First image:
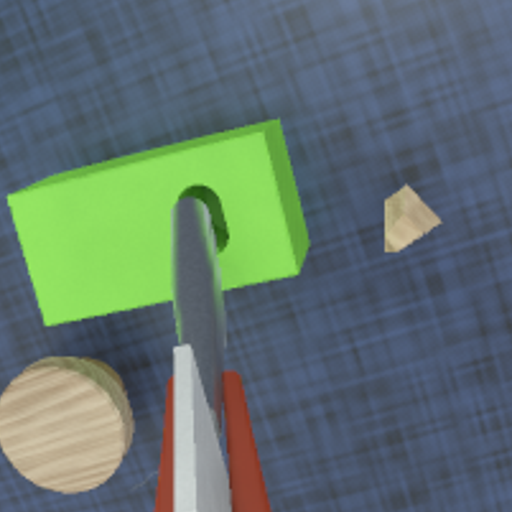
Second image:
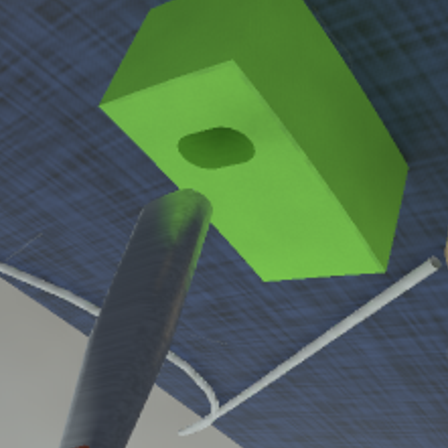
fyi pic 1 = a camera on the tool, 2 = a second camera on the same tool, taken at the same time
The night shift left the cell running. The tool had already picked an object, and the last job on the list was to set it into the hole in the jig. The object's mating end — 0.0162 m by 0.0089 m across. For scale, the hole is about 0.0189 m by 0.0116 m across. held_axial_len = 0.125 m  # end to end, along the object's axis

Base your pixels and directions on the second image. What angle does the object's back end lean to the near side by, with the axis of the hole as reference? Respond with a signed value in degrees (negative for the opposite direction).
+16

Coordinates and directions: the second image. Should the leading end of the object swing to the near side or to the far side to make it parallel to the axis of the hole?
near side

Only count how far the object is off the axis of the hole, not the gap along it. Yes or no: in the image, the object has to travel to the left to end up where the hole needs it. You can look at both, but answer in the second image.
No

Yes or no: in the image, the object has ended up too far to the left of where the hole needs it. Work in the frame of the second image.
Yes

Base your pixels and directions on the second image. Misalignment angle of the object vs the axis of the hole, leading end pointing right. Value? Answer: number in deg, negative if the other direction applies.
-1

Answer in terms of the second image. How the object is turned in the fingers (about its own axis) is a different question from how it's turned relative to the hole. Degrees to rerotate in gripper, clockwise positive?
+11°

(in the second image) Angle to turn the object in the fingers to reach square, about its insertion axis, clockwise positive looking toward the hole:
+11°
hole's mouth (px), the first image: (202, 221)
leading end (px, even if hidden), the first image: (193, 223)
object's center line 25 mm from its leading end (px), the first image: (196, 267)
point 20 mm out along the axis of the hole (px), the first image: (186, 238)
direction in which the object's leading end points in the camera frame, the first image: [0.02, -0.49, 0.87]
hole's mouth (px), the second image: (215, 148)
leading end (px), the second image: (180, 201)
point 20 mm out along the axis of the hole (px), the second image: (188, 217)
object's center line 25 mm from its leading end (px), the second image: (151, 279)
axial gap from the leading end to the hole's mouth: 16 mm
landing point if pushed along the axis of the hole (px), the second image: (202, 146)
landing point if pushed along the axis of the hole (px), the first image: (206, 210)
